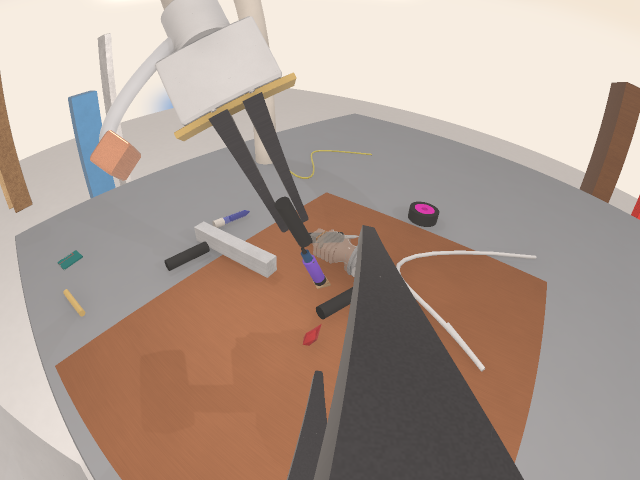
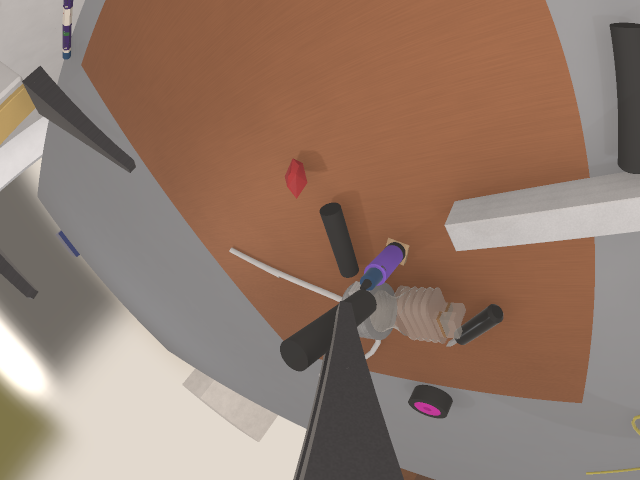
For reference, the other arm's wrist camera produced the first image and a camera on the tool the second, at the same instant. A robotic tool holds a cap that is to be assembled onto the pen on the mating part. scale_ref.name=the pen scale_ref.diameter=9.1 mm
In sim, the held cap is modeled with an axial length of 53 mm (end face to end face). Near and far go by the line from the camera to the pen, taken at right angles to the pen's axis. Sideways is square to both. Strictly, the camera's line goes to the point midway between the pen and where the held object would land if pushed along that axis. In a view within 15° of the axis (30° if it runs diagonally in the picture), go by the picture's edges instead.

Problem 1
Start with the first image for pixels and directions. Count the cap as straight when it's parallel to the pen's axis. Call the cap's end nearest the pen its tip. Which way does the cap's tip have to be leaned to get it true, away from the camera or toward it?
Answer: Toward
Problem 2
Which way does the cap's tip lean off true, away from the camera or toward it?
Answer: Away
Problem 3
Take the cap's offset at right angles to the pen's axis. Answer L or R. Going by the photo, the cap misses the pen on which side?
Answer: R
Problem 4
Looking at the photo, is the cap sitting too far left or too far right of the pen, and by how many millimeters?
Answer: Too far right, 5.1 mm
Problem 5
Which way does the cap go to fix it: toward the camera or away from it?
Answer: Toward the camera, 3.7 mm.
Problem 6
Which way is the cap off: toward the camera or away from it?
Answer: Away from the camera, 3.7 mm.
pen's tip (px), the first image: (302, 248)
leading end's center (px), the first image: (305, 241)
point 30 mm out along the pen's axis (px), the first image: (289, 224)
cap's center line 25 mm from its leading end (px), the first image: (295, 224)
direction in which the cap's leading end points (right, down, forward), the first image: [0.31, 0.58, 0.75]
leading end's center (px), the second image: (364, 302)
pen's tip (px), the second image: (362, 288)
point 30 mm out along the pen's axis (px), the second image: (332, 319)
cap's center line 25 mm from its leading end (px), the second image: (335, 324)
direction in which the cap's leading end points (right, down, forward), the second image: [0.58, -0.23, 0.78]
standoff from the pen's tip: 2.0 mm
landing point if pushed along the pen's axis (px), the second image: (366, 300)
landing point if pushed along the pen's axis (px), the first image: (305, 243)
